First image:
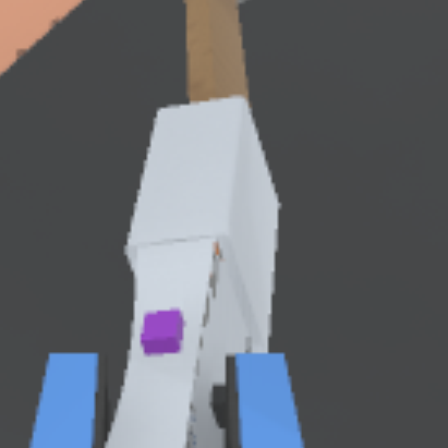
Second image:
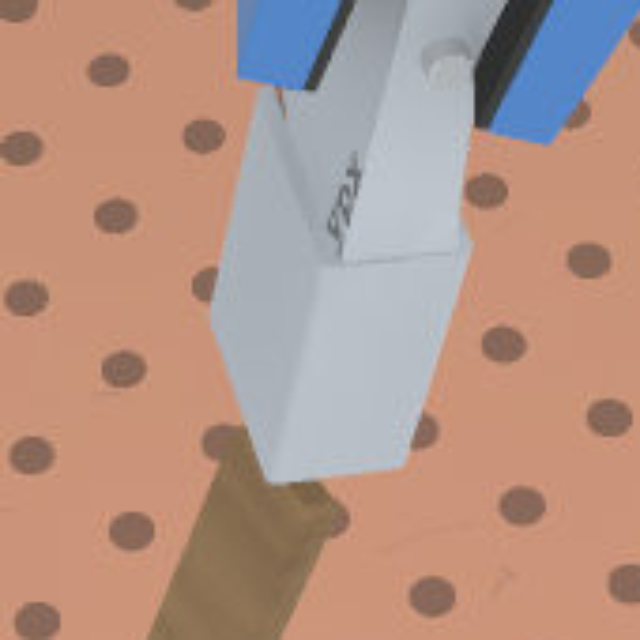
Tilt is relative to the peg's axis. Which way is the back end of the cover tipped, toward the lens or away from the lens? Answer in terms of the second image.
Toward the lens
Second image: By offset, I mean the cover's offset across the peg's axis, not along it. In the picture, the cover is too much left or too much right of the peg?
Too much left
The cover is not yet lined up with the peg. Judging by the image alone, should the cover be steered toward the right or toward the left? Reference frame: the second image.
Toward the right
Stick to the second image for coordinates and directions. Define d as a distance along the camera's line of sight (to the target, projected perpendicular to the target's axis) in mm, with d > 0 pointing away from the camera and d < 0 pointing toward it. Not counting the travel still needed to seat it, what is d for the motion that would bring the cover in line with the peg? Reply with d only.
-1.0
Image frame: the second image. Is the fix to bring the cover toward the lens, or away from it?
Toward the lens, 1.0 mm.
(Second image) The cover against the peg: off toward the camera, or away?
away
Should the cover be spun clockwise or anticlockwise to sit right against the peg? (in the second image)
anticlockwise
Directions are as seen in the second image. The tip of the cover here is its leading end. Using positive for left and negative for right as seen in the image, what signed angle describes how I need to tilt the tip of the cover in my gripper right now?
6°
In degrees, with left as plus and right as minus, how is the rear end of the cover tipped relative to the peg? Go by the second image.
+6°
